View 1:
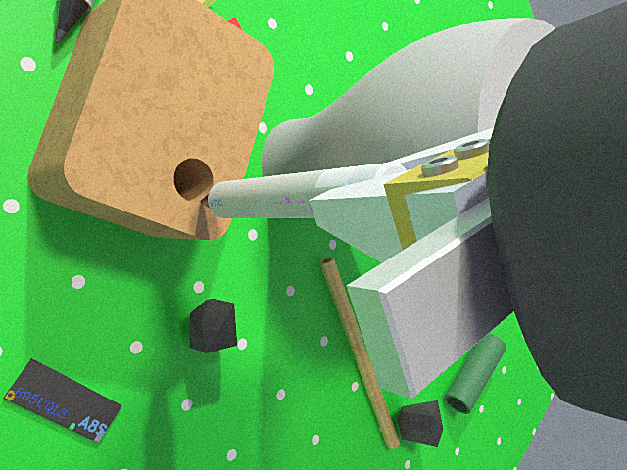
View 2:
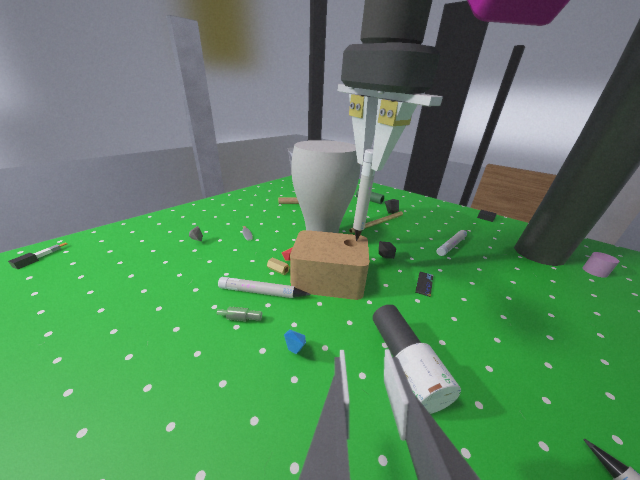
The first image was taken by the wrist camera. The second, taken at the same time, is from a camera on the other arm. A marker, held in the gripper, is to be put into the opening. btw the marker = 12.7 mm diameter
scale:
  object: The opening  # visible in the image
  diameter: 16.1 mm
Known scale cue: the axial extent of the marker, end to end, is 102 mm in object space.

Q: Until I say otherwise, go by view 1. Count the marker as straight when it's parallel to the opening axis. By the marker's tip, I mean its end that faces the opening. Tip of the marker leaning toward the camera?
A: No
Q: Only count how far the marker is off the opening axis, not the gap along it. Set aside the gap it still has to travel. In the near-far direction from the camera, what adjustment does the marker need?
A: Move it nearer the camera.
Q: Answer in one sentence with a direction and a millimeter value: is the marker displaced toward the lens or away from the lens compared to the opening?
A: It is displaced 2.3 mm away from the lens.
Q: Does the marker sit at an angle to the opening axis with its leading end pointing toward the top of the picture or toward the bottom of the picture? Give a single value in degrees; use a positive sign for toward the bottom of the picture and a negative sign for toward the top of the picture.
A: 0
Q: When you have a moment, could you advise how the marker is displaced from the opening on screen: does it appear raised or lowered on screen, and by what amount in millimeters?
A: Lowered, 8.1 mm
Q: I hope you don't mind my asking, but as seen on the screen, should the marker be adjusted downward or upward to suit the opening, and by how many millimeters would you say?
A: Upward, 8.1 mm
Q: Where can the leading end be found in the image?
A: (201, 201)
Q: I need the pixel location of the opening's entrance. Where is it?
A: (193, 179)
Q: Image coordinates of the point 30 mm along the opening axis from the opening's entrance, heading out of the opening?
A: (237, 174)
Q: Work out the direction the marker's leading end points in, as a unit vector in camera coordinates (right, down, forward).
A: [-0.60, -0.02, 0.80]
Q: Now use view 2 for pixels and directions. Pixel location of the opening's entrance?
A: (350, 242)
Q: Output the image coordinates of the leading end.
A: (356, 240)
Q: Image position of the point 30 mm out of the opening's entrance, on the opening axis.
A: (353, 219)
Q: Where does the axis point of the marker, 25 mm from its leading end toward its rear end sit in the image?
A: (359, 222)
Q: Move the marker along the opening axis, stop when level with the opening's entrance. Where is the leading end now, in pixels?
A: (356, 240)
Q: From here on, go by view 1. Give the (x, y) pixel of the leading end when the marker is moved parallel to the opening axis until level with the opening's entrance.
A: (201, 201)
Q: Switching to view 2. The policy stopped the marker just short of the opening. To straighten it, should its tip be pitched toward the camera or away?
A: Its tip should be pitched toward the camera.
